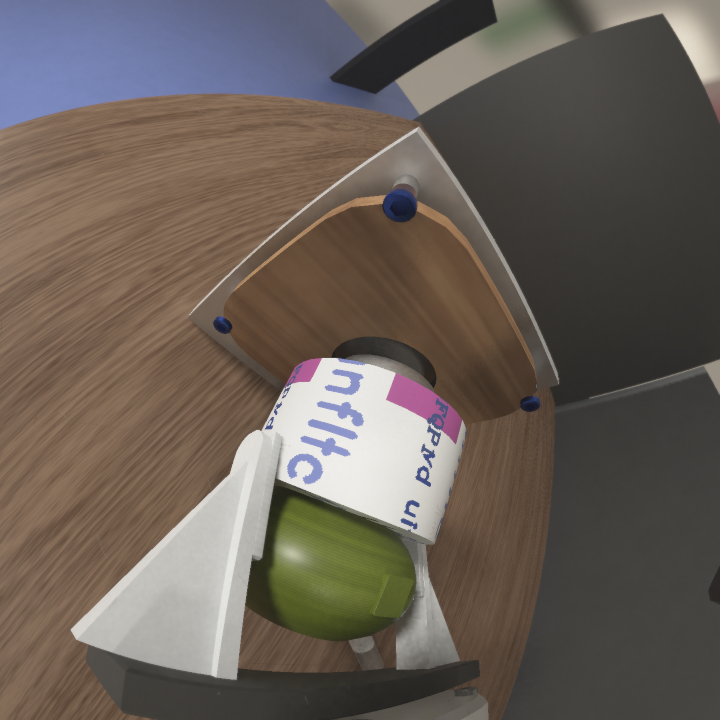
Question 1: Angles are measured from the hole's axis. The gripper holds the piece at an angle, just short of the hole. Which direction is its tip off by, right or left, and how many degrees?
Right, 6.6 degrees
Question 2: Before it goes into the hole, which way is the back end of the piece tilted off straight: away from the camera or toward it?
The back end is tilted 6.2° away from the camera.
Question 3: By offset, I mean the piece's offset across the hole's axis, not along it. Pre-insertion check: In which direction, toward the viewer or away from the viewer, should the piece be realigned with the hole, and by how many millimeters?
Toward the viewer, 2 mm
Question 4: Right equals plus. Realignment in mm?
-2 mm
